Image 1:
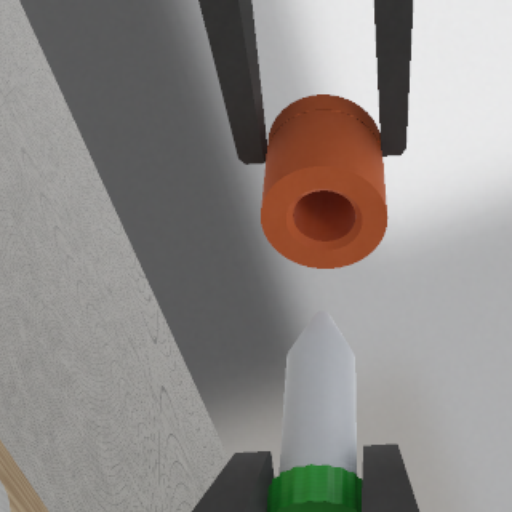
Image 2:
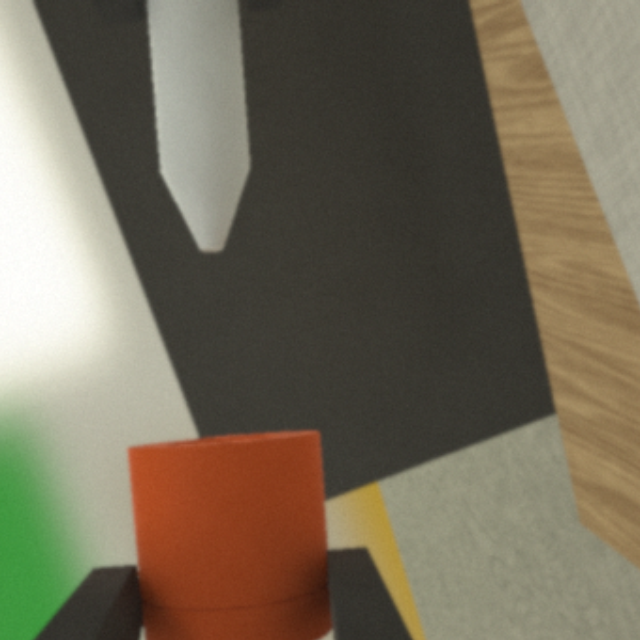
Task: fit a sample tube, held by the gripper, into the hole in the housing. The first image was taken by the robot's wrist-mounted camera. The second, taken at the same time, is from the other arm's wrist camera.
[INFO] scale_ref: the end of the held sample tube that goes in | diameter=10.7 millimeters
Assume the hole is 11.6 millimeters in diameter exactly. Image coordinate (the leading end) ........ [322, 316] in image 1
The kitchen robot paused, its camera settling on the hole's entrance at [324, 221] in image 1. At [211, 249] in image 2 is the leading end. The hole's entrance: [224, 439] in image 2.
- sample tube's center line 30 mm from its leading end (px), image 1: [318, 470]
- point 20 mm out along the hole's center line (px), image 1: [323, 296]
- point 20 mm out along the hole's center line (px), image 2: [210, 274]
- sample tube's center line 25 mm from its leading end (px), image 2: [195, 39]
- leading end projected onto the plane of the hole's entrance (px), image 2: [227, 438]
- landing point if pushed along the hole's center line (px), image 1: [323, 227]
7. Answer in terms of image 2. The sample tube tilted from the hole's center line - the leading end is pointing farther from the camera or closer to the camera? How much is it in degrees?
0°
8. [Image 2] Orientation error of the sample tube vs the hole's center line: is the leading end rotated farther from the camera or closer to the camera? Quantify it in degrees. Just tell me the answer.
0°
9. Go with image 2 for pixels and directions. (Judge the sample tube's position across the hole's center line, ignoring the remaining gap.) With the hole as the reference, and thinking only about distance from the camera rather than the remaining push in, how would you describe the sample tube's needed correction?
Closer to the camera
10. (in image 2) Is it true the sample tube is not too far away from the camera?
No
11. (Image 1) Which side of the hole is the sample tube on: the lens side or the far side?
the far side
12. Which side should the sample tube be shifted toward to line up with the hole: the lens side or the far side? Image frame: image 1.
the lens side
